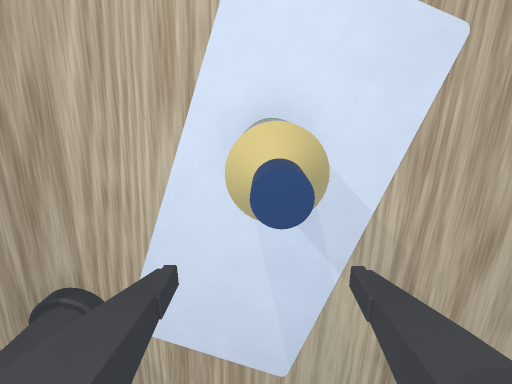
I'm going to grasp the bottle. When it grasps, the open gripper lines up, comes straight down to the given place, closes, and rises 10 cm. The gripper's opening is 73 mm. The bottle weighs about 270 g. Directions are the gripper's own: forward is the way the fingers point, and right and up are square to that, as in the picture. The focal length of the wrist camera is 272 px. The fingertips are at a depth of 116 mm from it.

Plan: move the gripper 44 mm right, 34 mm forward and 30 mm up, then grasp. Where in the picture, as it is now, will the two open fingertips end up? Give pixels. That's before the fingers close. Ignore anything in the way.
(277, 186) and (421, 186)

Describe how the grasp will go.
A finger hits the bottle on the way in.
